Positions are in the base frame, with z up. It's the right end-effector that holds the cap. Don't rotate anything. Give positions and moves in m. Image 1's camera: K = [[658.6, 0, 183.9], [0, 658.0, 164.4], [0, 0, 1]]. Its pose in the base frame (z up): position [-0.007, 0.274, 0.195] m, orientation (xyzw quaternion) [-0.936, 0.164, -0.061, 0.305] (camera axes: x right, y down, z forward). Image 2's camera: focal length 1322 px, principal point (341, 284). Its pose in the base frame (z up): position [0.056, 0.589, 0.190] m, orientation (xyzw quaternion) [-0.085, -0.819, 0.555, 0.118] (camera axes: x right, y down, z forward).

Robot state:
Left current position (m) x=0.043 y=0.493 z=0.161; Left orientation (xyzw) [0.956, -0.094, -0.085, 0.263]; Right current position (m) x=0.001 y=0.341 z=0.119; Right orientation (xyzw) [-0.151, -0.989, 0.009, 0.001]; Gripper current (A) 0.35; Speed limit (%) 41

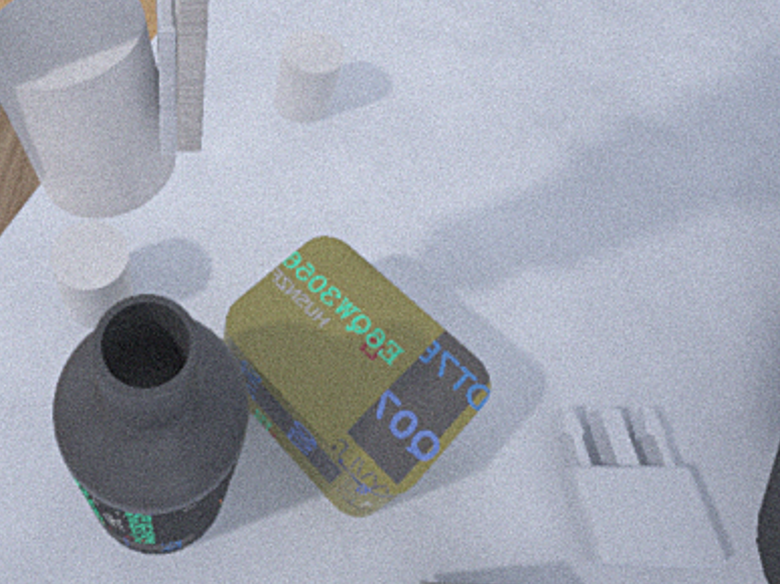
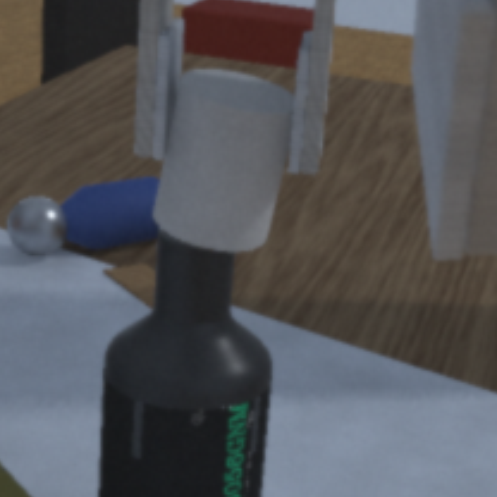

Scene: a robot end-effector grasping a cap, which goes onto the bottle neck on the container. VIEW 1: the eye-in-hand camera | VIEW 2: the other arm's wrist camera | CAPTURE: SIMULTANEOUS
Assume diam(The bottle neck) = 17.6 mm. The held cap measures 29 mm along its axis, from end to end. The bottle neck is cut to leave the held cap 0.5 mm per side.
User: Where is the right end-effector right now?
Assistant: x=0.001 y=0.341 z=0.119
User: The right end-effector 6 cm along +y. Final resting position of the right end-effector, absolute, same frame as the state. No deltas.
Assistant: x=0.001 y=0.401 z=0.119
